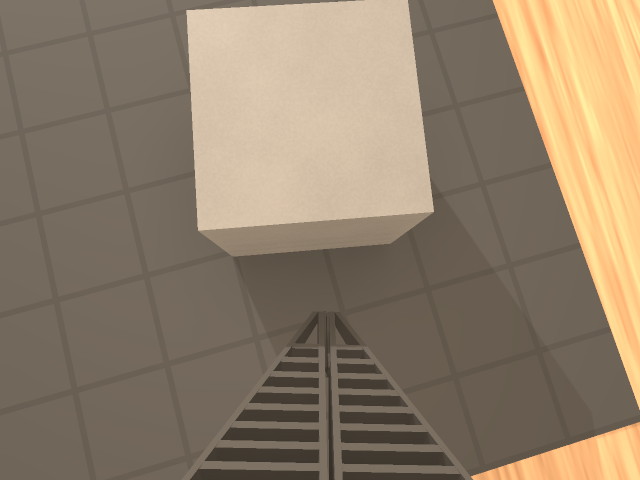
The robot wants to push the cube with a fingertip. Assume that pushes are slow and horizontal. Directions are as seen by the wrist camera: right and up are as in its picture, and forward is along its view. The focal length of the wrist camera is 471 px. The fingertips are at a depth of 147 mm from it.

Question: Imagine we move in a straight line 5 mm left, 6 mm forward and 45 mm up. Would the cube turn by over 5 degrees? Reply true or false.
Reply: false

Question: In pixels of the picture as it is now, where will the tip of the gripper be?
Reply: [311, 176]

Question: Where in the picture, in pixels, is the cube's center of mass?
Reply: [306, 147]
